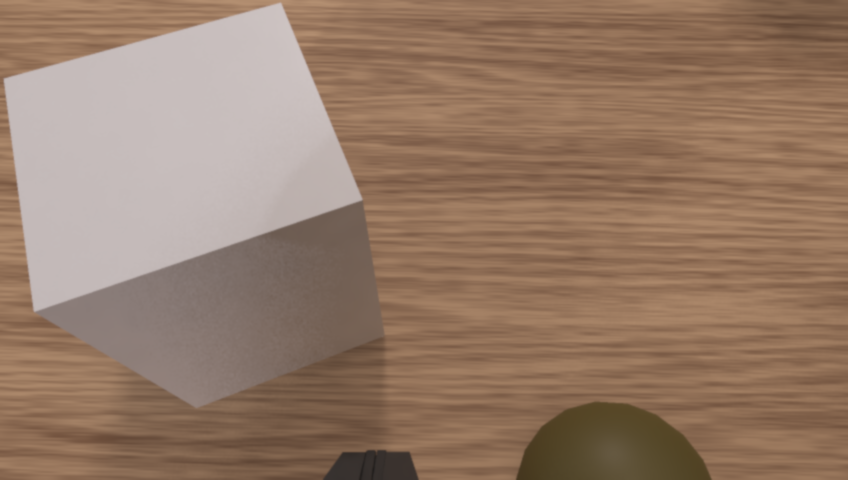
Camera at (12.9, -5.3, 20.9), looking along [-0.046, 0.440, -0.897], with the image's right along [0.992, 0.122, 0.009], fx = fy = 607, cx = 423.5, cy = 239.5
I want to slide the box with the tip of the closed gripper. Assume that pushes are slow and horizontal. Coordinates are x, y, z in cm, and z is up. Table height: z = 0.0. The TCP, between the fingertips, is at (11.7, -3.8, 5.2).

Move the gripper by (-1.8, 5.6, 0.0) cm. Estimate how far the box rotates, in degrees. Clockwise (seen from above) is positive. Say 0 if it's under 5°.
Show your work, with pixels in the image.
The push goes from (376, 461) to (344, 246).
In the image, it goes mostly up.
The center of mass is at (232, 233). Projected to the push's height, it's at (229, 227).
The push's line passes right of the center of mass.
Pushing up, right of the center of mass, turns it counterclockwise.
Answer: -17

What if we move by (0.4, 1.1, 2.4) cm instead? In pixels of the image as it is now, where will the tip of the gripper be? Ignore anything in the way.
(397, 400)

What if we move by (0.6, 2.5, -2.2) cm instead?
(415, 383)

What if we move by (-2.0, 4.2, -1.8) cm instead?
(335, 313)

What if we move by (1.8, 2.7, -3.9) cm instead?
(451, 392)
